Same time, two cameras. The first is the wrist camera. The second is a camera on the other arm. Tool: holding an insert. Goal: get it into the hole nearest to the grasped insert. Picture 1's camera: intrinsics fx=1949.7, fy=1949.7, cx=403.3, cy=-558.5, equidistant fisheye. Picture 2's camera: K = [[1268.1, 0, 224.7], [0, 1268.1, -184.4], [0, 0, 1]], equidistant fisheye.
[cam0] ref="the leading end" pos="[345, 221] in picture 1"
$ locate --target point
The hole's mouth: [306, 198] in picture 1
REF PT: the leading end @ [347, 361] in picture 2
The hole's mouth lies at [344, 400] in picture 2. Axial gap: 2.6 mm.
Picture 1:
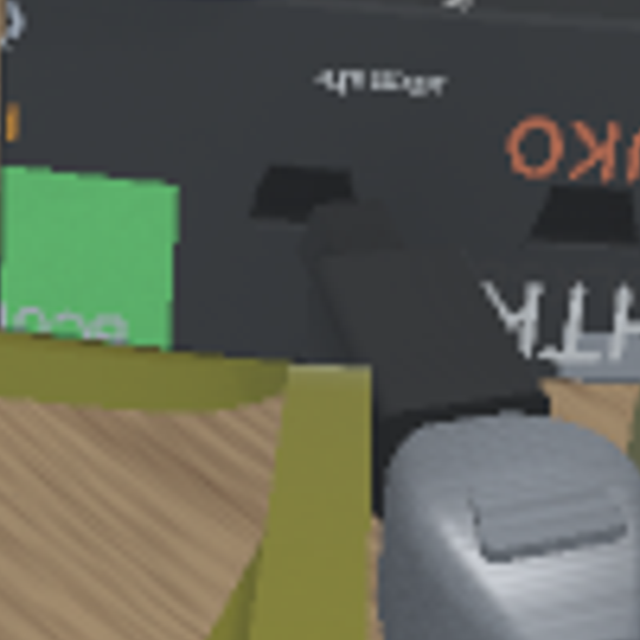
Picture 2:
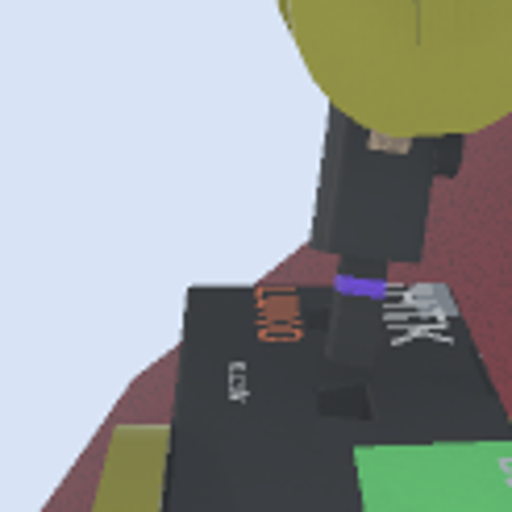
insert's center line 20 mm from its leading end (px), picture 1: [432, 401]
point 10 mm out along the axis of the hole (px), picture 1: [299, 261]
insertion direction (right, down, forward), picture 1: [0.00, -0.05, 1.00]
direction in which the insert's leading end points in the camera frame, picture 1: [-0.29, -0.22, 0.93]
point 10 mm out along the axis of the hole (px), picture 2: [348, 298]
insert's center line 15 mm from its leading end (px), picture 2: [371, 200]
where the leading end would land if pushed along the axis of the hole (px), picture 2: [346, 386]
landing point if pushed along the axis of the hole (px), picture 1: [346, 206]
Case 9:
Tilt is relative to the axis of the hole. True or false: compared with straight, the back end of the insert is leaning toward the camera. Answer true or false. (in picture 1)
false
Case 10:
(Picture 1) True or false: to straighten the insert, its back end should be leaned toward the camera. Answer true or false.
true
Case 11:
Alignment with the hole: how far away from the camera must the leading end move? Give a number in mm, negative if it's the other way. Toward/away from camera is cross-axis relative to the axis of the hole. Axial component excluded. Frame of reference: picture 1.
-0.3
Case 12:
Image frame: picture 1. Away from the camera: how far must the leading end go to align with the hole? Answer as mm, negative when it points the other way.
-0.3
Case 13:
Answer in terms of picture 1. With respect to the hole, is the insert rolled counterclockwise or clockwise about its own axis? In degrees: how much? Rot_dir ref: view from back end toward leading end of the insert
2 degrees counterclockwise
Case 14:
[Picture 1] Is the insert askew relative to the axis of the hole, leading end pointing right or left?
left
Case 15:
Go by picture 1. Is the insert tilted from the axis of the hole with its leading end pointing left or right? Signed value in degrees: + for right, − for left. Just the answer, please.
-17
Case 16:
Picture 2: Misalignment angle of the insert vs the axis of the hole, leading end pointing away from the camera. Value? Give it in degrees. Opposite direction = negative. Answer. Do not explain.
-18
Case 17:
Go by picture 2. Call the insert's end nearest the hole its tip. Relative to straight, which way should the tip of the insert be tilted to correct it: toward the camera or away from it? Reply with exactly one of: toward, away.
away
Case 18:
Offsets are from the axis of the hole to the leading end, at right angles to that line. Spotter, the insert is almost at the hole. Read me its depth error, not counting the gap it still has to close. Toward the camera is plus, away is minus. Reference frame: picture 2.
-2.9 mm
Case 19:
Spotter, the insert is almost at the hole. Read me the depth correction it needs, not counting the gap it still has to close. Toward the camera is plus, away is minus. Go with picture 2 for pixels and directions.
+2.9 mm
